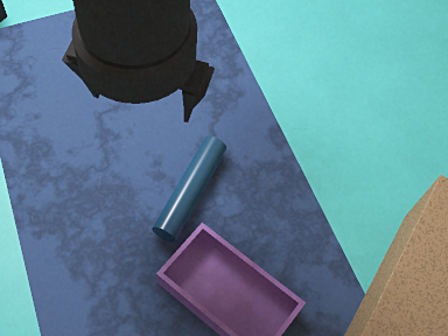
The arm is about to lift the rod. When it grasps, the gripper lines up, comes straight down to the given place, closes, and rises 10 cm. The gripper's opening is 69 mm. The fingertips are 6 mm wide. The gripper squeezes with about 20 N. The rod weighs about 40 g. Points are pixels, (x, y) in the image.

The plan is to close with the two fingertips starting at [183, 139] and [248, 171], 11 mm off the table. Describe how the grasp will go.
It's held firmly, and lifts cleanly.
